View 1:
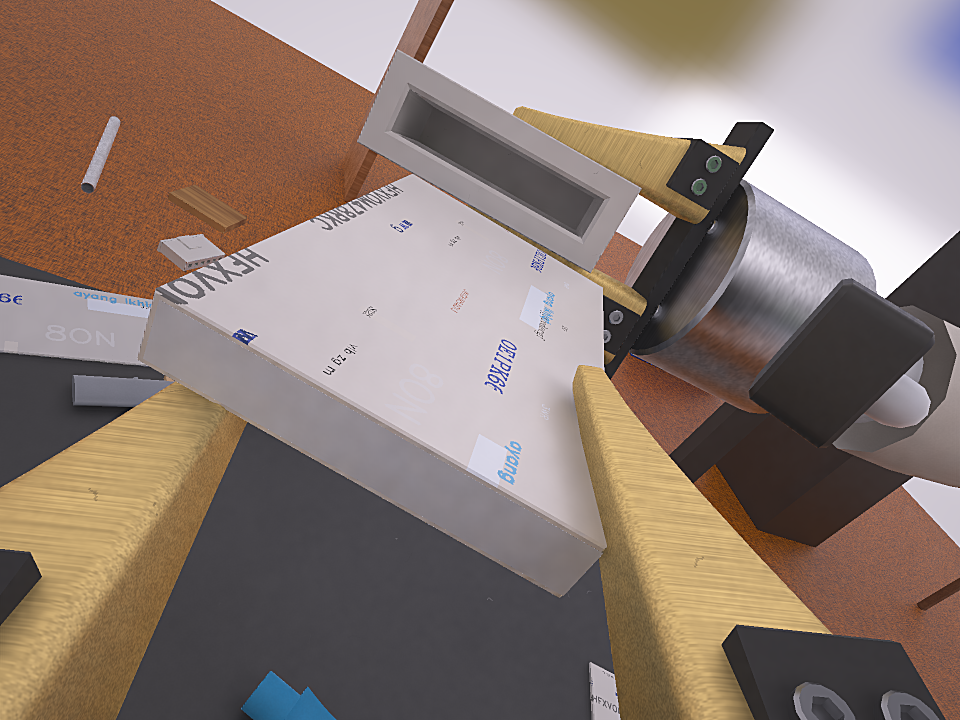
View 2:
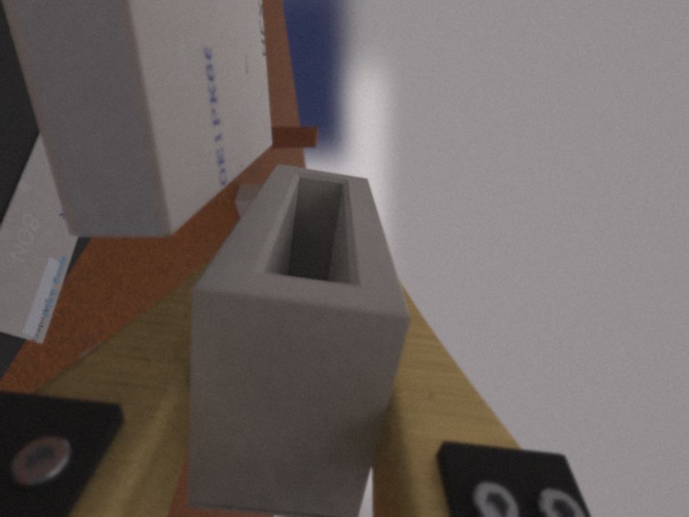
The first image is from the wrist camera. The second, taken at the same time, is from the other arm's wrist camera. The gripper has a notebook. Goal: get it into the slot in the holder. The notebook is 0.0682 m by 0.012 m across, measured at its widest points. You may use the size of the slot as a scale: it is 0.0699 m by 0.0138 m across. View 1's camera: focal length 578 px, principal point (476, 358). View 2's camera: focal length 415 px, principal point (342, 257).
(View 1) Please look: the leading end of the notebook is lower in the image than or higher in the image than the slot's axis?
Lower

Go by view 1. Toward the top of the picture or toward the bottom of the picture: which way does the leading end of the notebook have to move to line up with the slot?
Up

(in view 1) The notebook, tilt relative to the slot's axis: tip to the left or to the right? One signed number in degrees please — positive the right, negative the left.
4

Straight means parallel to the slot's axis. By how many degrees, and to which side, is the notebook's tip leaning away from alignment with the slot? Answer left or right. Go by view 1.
4 degrees, right

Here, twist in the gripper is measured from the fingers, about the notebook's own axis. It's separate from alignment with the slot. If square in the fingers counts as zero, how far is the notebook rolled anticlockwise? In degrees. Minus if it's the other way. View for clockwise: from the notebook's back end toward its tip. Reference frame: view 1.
-20

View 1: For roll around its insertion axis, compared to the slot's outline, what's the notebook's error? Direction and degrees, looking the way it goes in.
Clockwise 2°

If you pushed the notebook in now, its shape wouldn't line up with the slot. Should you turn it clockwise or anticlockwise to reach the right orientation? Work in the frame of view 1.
Turn it anticlockwise.

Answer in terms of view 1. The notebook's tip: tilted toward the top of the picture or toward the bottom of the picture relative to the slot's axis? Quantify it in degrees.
Up, 9°
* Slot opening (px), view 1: (496, 164)
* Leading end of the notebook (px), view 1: (499, 247)
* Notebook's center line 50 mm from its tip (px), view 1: (466, 298)
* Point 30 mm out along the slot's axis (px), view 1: (487, 159)
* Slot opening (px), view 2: (317, 209)
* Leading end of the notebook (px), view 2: (210, 173)
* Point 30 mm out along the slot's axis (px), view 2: (337, 69)
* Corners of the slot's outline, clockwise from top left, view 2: (300, 172), (344, 179), (351, 281), (263, 268)
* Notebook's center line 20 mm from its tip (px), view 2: (195, 57)
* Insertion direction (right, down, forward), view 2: [-0.16, 0.91, 0.39]
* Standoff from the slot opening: 0.008 m
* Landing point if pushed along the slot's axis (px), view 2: (209, 212)
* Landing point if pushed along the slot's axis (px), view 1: (501, 245)

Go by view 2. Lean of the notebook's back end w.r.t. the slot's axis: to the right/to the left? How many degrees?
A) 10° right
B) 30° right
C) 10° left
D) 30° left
C

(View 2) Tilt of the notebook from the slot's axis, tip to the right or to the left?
Right
